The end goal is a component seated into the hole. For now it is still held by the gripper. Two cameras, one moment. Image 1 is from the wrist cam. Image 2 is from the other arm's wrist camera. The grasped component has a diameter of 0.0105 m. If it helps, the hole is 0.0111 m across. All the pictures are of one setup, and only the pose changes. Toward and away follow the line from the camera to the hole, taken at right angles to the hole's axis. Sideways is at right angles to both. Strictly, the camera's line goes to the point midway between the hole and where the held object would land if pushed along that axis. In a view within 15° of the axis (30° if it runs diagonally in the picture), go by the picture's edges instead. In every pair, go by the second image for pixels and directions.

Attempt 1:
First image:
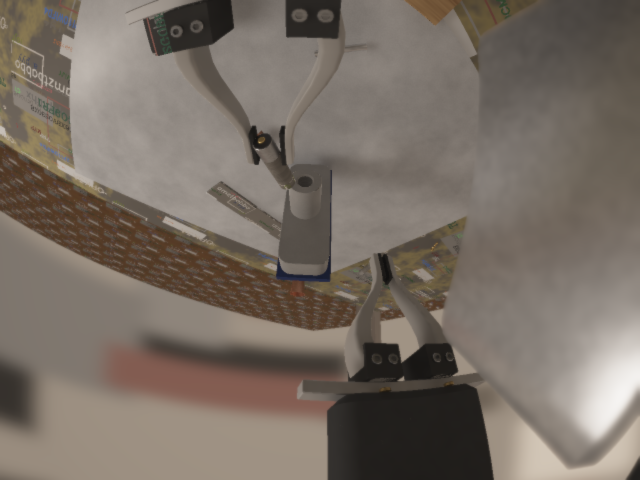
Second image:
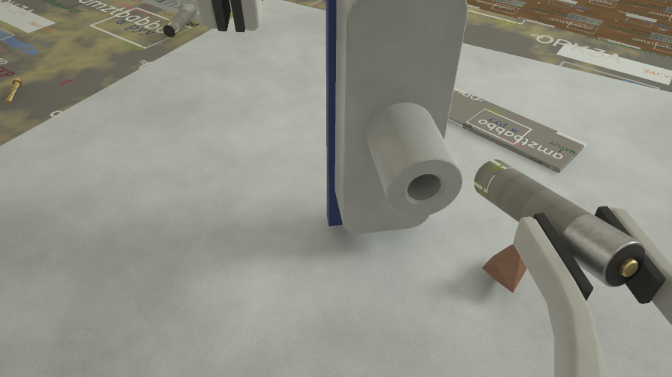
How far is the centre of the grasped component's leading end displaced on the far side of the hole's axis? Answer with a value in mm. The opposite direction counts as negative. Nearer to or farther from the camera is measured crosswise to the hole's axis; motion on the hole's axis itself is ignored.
-13.4
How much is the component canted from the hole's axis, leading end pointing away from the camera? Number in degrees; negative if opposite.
+7.8

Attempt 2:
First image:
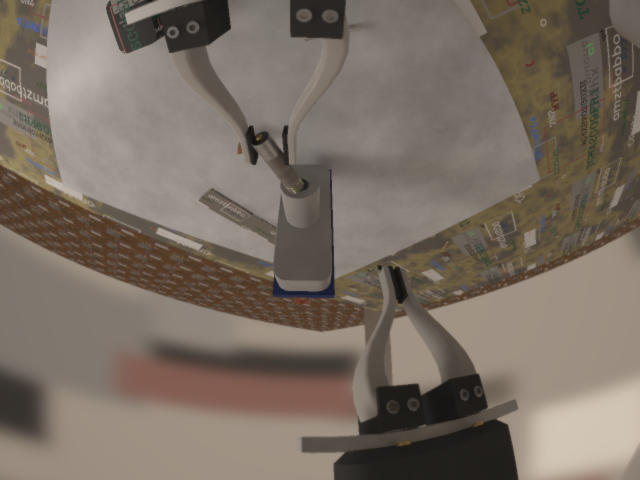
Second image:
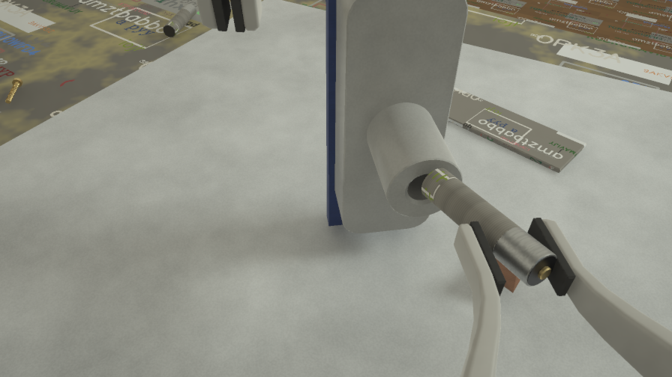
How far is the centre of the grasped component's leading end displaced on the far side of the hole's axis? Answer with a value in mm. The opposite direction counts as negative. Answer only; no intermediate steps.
-3.3
